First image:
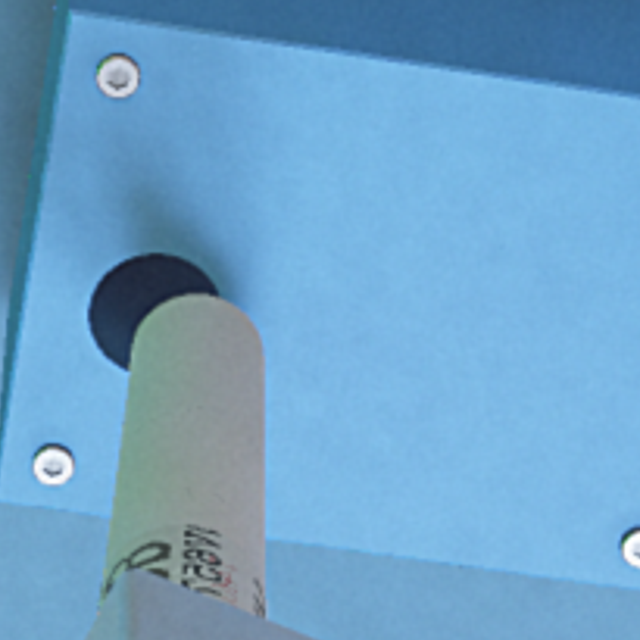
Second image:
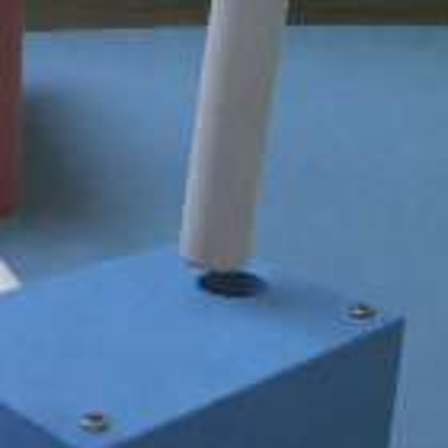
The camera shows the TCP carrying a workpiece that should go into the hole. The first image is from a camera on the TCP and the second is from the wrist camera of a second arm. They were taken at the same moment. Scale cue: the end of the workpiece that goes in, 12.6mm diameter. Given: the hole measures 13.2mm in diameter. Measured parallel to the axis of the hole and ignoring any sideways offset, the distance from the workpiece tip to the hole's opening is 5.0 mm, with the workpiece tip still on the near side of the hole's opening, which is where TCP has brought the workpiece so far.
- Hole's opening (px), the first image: (155, 315)
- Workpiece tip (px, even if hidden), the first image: (198, 352)
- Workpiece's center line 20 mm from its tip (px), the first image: (192, 440)
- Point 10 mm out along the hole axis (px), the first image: (157, 359)
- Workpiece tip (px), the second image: (213, 261)
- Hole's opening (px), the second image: (232, 283)
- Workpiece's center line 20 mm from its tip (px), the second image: (228, 152)
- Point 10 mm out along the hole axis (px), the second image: (235, 231)
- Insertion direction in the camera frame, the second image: [-0.09, 0.94, 0.34]
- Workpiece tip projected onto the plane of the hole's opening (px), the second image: (212, 287)
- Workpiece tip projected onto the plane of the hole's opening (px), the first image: (196, 331)

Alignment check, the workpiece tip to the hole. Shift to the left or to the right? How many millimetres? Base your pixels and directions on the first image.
3.9 mm left

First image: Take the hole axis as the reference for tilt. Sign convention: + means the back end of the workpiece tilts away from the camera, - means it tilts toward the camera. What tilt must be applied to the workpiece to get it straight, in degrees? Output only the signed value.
+3

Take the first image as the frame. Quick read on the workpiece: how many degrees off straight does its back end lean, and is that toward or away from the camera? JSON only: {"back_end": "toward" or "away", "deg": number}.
{"back_end": "toward", "deg": 3}

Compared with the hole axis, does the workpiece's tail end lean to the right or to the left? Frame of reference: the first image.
Left

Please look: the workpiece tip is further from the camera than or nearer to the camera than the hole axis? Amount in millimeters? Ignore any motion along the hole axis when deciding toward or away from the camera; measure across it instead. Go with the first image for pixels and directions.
1.9 mm further

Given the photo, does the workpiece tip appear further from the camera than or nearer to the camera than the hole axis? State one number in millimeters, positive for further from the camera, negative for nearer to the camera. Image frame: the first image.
1.9
